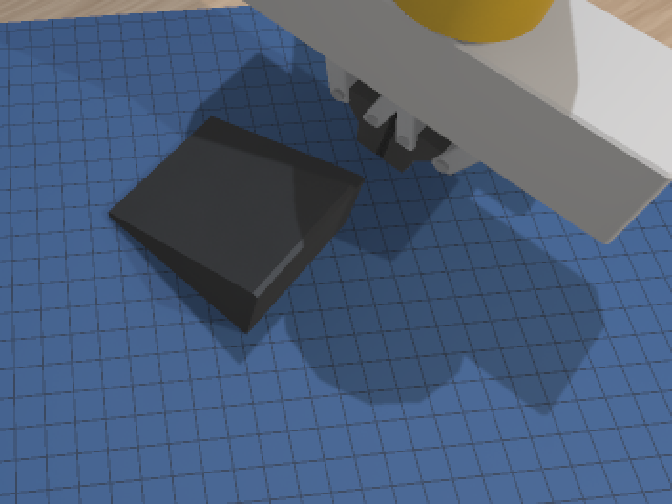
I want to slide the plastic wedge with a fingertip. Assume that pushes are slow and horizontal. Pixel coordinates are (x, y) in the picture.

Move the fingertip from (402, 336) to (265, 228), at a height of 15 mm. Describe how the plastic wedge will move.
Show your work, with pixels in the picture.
In the picture, it goes mostly left.
The center of mass is at (249, 220). Projected to the push's height, it's at (251, 215).
The push's line passes through the center of mass.
Pushing left, through the center of mass, slides it with almost no turn.
Answer: It slides along with almost no turn.
